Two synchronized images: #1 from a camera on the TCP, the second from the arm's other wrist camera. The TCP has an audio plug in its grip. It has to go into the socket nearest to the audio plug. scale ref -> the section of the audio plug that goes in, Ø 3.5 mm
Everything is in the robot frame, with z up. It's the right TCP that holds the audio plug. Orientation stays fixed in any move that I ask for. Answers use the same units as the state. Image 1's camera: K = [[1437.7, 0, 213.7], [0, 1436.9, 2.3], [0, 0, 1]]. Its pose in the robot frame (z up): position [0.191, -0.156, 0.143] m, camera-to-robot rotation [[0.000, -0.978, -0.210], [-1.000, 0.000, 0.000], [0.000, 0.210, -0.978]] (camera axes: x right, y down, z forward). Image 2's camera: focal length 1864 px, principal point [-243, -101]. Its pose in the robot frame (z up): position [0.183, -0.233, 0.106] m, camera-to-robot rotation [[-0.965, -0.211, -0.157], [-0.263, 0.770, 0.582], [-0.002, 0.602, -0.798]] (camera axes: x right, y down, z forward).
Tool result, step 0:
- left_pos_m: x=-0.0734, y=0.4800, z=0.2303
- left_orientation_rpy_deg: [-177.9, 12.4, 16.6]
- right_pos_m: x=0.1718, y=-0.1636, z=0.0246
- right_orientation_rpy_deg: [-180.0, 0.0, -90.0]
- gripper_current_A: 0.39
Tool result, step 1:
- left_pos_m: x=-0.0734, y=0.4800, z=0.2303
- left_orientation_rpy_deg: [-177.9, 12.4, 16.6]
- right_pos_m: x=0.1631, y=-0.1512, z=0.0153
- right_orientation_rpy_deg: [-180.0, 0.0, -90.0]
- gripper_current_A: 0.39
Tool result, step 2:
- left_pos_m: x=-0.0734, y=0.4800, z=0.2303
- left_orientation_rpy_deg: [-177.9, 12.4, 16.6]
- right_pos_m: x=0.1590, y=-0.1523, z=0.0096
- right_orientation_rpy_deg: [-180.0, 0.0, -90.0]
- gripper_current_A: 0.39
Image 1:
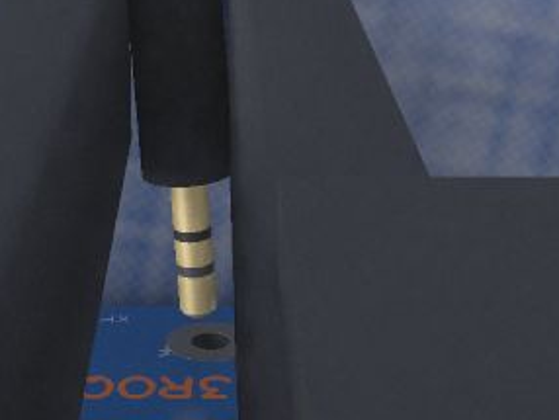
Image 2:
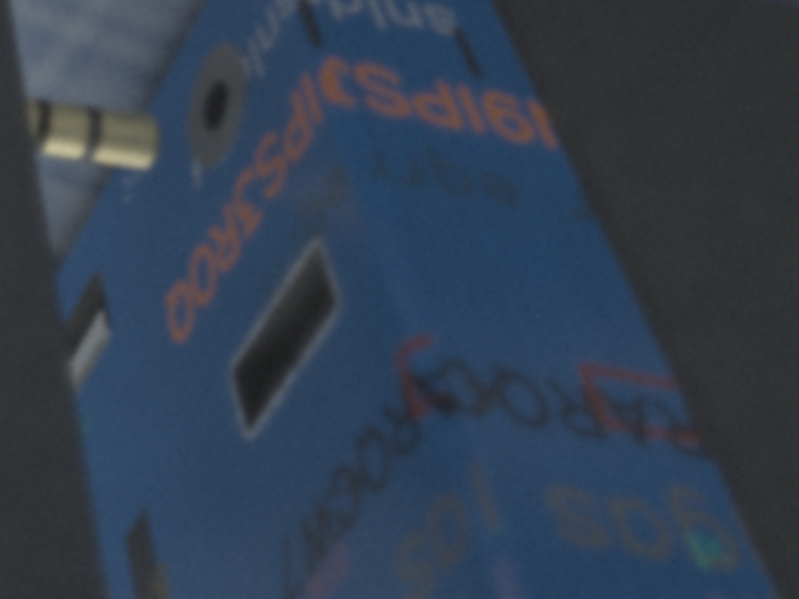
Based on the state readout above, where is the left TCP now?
x=-0.0734, y=0.4800, z=0.2303
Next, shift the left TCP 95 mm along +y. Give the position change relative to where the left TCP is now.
x=0.0000, y=0.0950, z=0.0000
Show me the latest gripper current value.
0.39 A
